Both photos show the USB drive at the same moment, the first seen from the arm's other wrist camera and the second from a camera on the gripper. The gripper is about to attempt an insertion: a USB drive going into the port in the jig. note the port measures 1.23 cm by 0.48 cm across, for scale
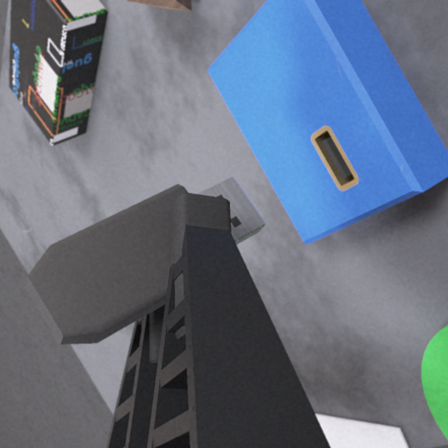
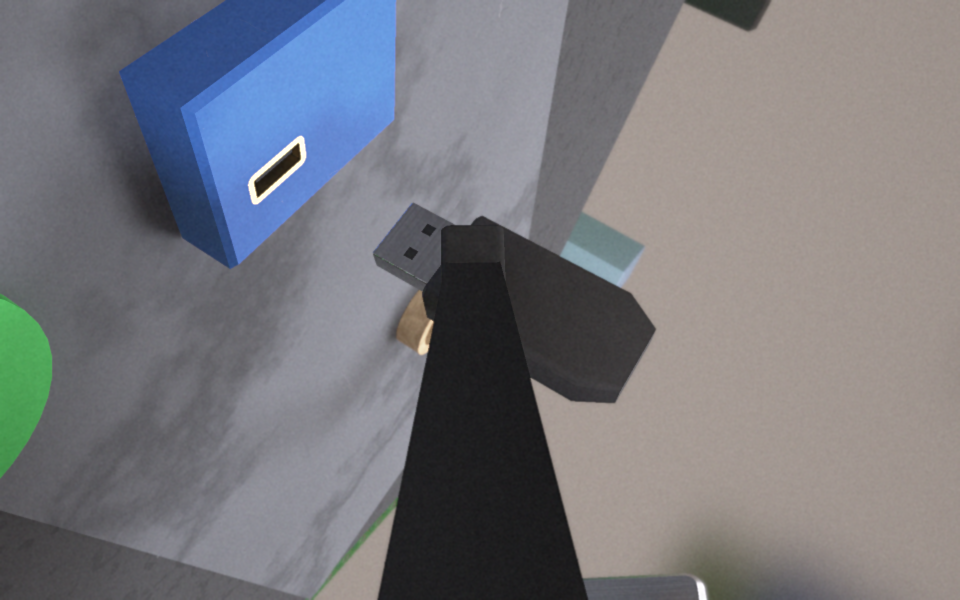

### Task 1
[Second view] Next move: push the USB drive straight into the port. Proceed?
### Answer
Not yet. Swing the USB drive's tail end 2.8° away from the camera, pivoting on its tip. Turn it 10.2° clockwise, as seen from its tail end. Move the USB drive 0.8 mm down in the image and 1.0 mm away from the camera. Then guide it straight in.
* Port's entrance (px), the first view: [334, 158]
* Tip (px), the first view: [245, 204]
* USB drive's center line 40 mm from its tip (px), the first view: [74, 294]
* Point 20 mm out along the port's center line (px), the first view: [270, 192]
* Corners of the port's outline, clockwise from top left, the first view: [314, 138], [327, 129], [355, 179], [341, 186]
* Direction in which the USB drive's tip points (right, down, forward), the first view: [0.80, -0.43, 0.42]
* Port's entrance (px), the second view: [278, 169]
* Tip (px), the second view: [394, 233]
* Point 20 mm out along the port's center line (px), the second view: [366, 222]
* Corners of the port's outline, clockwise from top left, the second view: [252, 181], [299, 141], [301, 159], [256, 199]
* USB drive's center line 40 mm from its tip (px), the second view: [600, 347]
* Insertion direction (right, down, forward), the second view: [-0.83, -0.50, 0.23]
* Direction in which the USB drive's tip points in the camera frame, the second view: [-0.84, -0.47, 0.28]
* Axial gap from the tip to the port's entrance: 25.8 mm
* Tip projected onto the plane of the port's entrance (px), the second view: [277, 164]
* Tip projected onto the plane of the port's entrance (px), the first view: [330, 160]
